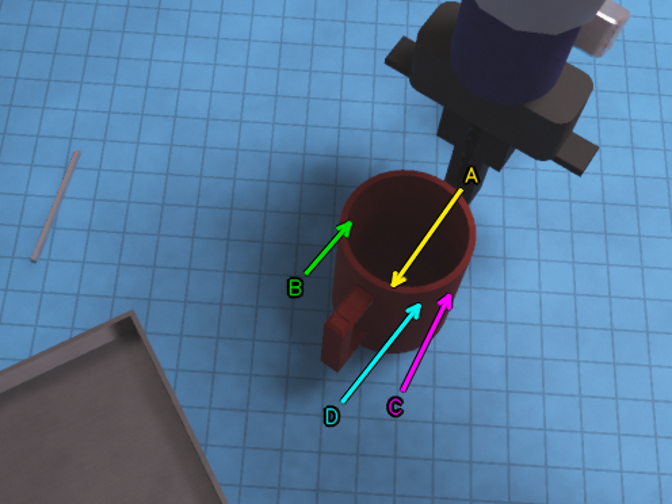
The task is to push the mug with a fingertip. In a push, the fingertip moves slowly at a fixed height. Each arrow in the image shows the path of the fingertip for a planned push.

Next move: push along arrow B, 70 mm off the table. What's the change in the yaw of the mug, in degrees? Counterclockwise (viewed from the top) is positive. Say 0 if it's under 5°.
-27
